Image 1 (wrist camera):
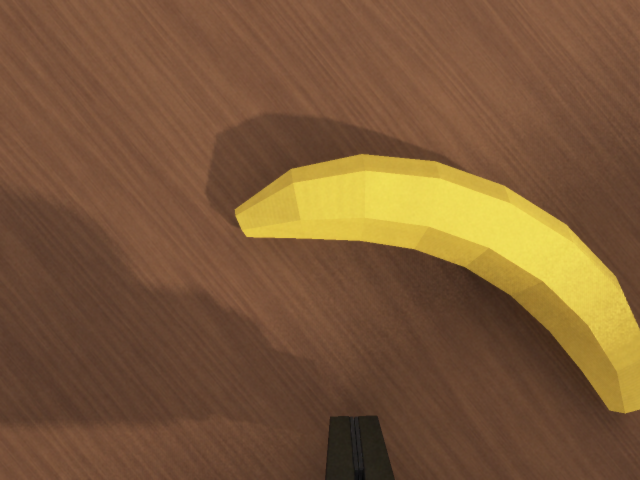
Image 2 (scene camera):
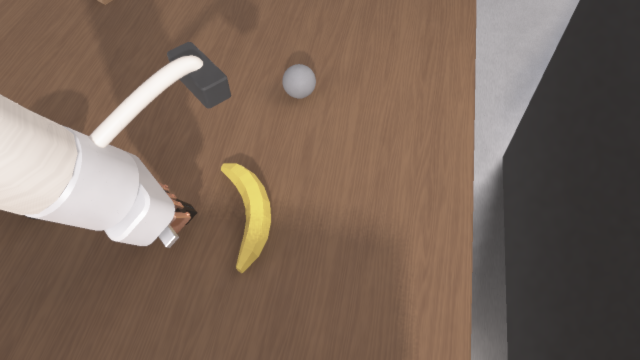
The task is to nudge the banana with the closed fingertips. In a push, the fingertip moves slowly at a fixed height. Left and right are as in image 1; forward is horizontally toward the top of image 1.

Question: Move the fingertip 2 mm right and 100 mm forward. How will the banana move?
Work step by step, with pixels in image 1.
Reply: The push goes from (353, 437) to (359, 94).
In image 1, it goes mostly up.
The center of mass is at (472, 248).
The push's line passes left of the center of mass.
Pushing up, left of the center of mass, turns it clockwise.
Answer: It slides, and turns clockwise by about 40° (seen from above).
